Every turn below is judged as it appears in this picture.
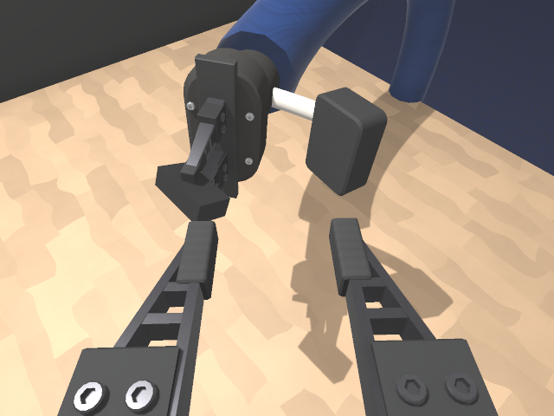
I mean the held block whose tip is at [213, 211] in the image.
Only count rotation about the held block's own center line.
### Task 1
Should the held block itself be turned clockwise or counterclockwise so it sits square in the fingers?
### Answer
counterclockwise
